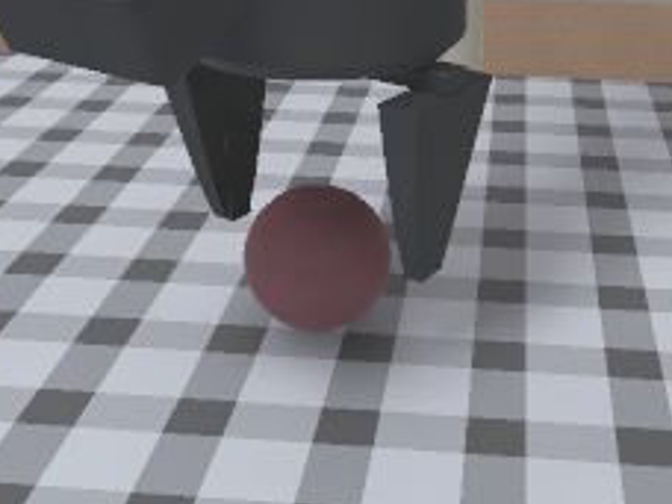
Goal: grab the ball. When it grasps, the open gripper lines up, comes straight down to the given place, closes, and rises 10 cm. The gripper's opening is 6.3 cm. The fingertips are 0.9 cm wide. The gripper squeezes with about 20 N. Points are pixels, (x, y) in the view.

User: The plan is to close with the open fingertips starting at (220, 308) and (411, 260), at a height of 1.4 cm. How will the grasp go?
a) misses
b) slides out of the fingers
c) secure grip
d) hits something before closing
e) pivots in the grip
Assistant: c
